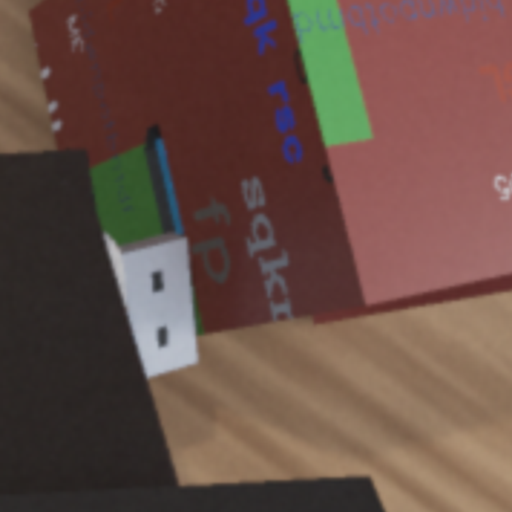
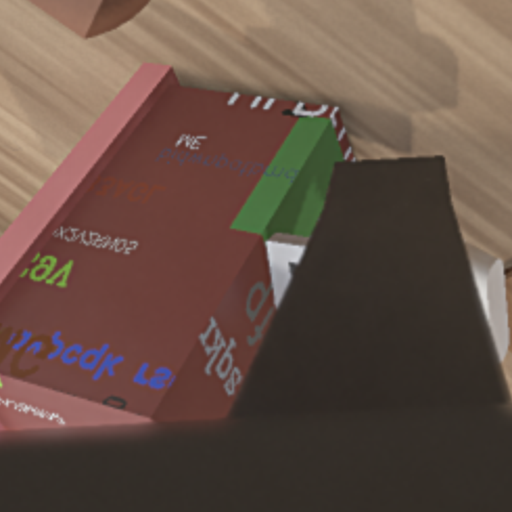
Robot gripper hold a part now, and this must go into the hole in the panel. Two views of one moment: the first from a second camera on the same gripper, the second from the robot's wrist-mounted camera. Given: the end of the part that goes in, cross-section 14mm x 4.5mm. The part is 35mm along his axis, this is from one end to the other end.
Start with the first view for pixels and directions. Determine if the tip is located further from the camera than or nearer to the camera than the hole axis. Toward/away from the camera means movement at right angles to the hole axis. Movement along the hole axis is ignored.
Nearer

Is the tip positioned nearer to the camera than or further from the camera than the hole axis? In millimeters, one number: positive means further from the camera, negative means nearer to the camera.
-5.9

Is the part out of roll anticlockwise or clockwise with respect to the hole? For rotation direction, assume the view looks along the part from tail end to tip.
Clockwise

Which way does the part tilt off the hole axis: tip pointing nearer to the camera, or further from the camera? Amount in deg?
0°

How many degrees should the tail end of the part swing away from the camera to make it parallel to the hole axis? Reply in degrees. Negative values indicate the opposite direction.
0
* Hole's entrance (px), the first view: [162, 187]
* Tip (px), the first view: [182, 294]
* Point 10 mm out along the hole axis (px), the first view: [86, 200]
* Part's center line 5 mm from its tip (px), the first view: [143, 305]
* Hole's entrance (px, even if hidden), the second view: [296, 295]
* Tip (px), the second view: [279, 276]
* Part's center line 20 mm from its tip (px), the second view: [399, 296]
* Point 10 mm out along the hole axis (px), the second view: [351, 308]
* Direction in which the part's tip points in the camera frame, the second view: [-0.89, -0.04, 0.45]
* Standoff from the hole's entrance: 3.4 mm
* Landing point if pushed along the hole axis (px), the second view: [259, 272]
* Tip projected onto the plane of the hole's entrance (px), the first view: [208, 288]
